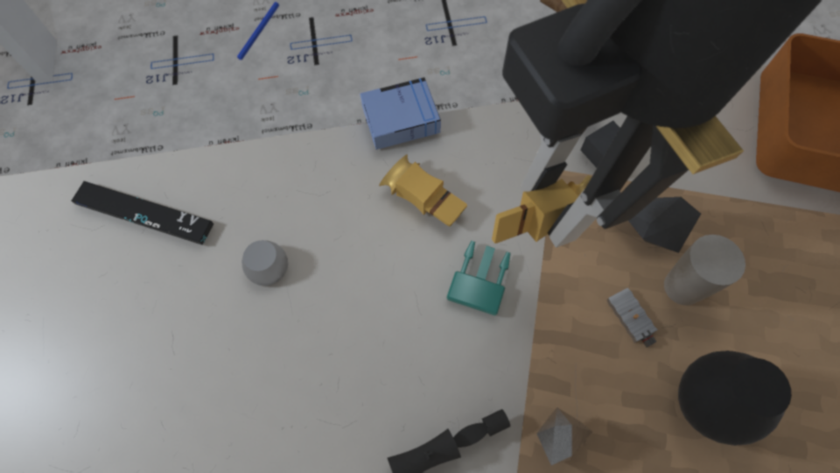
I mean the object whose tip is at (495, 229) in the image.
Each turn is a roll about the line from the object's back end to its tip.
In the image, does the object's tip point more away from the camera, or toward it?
toward
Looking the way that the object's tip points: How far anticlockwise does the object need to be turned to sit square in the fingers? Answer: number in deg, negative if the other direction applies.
15.6
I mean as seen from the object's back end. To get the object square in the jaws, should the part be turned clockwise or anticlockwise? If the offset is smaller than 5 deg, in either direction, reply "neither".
anticlockwise
